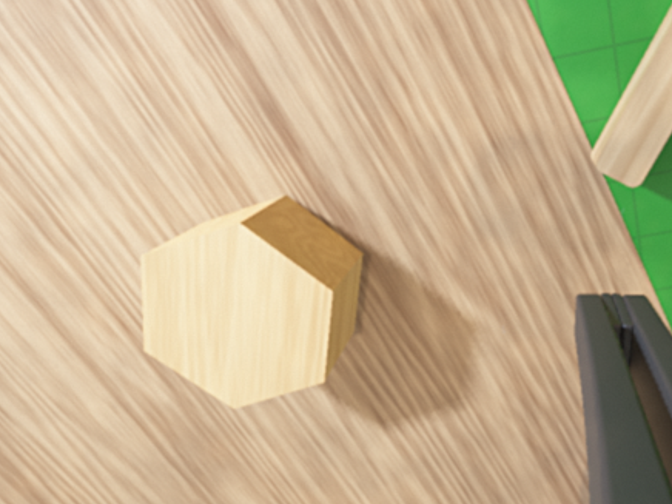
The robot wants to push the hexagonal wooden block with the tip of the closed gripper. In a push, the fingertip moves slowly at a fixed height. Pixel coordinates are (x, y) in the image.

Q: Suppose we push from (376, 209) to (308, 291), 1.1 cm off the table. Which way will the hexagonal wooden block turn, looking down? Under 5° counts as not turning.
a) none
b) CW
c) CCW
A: b
